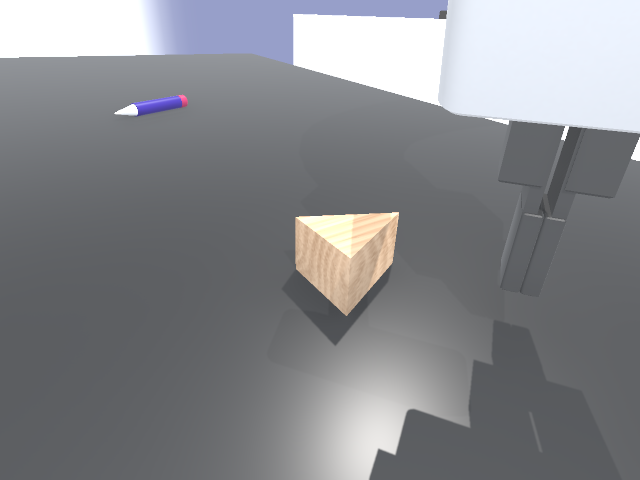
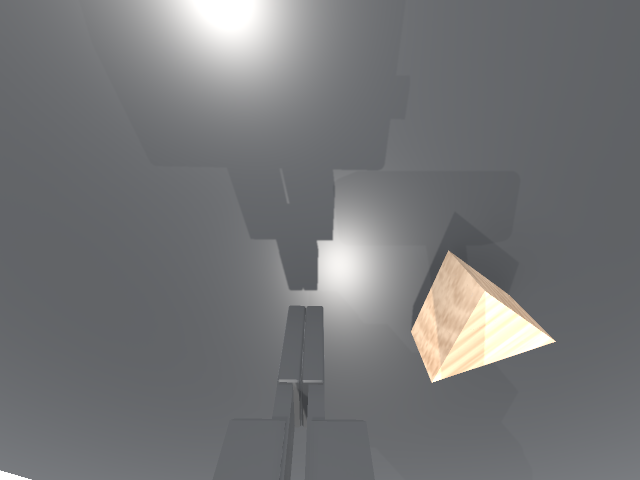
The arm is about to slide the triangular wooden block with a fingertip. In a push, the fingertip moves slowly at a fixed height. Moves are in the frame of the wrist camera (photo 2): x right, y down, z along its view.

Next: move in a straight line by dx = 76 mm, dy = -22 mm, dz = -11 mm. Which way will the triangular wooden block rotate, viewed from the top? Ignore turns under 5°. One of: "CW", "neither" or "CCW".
CW
